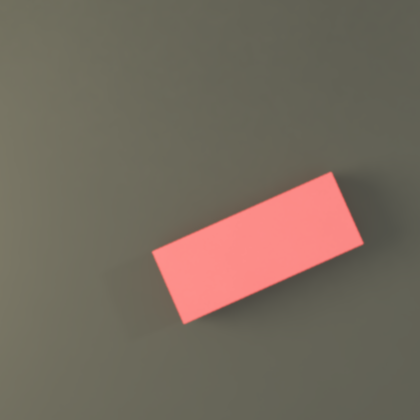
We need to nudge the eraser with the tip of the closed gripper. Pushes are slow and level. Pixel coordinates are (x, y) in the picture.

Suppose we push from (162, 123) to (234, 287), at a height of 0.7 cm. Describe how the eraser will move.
It slides, and turns counterclockwise by about 40° (seen from above).
